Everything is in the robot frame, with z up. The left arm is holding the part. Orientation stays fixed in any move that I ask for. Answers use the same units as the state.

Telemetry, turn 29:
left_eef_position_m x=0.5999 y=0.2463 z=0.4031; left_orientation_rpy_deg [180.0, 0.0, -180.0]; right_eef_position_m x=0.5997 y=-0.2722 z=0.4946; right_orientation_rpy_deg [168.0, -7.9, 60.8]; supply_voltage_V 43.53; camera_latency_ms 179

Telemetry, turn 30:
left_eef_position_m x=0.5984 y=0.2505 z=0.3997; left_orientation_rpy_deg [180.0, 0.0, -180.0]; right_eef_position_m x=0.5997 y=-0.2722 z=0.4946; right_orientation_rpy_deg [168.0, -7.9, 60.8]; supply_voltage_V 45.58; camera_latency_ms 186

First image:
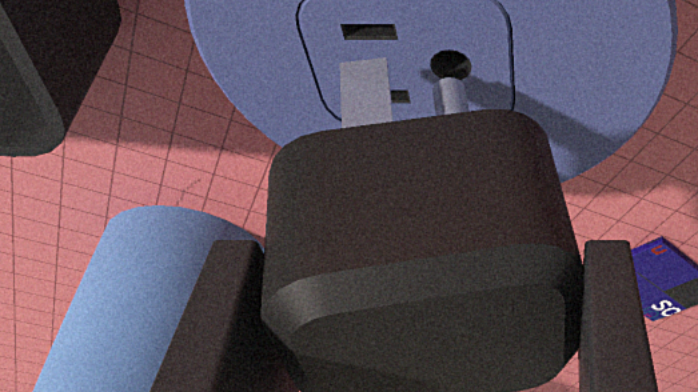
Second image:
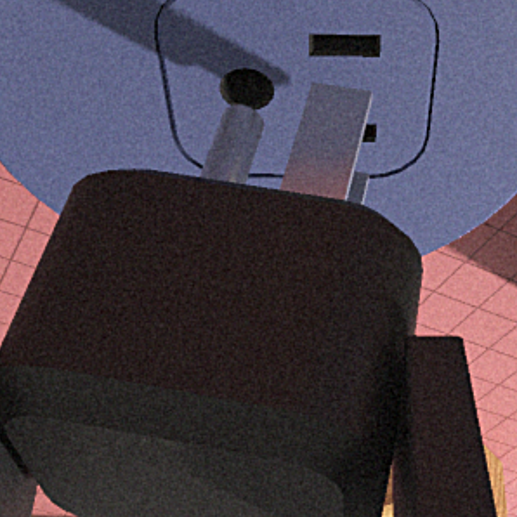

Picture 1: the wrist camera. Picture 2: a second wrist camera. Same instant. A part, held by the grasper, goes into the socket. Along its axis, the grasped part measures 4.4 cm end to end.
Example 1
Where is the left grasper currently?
x=0.5984 y=0.2505 z=0.3997
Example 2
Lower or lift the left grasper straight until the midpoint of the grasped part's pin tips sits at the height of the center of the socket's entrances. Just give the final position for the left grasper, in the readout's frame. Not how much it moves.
x=0.5984 y=0.2505 z=0.3939
